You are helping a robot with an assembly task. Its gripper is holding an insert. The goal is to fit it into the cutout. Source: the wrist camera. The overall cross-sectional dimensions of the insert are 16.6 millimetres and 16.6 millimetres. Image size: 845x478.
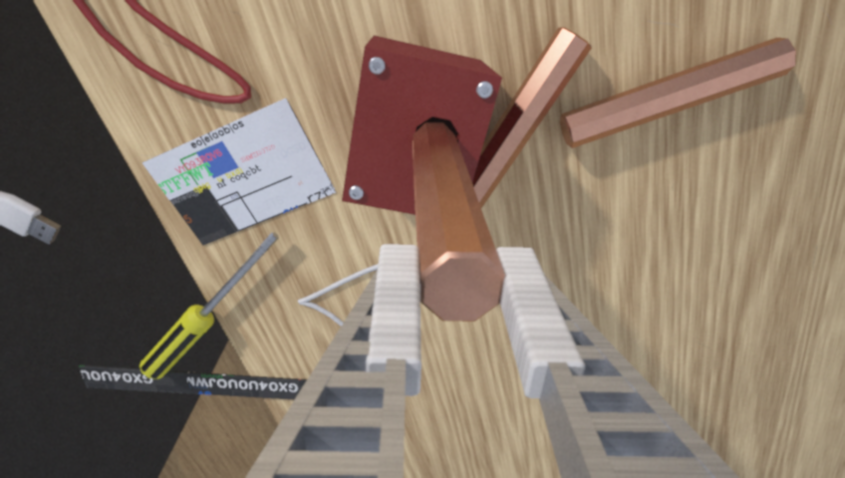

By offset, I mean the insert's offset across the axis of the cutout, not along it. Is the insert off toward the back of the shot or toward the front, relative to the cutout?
Toward the back
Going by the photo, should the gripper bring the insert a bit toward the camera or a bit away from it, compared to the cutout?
A bit toward the camera, 1.0 mm.
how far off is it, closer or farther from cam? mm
farther, 1.0 mm
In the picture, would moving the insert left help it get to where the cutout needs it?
No
